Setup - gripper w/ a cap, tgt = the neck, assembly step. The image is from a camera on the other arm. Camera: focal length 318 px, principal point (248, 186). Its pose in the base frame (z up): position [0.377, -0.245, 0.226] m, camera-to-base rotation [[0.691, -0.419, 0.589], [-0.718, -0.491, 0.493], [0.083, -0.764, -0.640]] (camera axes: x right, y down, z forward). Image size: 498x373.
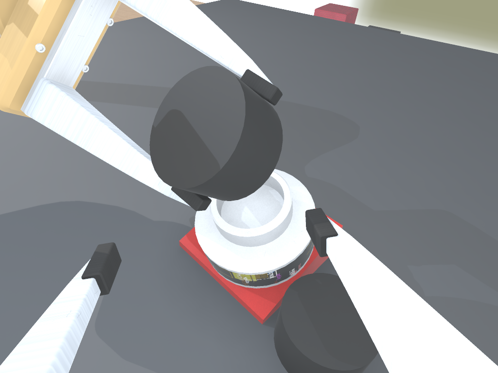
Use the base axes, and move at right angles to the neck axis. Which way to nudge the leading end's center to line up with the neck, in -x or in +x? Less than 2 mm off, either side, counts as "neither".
neither
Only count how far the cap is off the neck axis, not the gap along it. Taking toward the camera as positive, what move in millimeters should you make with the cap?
2.4 mm
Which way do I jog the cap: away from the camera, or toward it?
toward
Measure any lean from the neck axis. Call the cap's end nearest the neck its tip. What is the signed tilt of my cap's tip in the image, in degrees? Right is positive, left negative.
29.5°
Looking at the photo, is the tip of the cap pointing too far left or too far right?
It's pointing too far right.
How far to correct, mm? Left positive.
-1.0 mm
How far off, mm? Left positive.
1.0 mm
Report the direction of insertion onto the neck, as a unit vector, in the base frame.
[0.32, 0.00, -0.95]
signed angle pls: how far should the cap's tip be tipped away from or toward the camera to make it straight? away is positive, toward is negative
-14.3°
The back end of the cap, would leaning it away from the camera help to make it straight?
Yes
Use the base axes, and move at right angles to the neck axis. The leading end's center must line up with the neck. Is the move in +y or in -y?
-y
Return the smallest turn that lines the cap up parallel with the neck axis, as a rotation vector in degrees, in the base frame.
[6, 32, 2]
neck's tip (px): (249, 198)
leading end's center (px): (234, 147)
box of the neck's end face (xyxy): [210, 167, 290, 234]
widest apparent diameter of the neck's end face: 80 px
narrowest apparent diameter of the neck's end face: 66 px
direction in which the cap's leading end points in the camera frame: [0.56, 0.21, 0.81]
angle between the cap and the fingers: 72.3°
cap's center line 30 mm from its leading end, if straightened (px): (222, 101)
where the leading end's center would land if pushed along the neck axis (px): (247, 195)
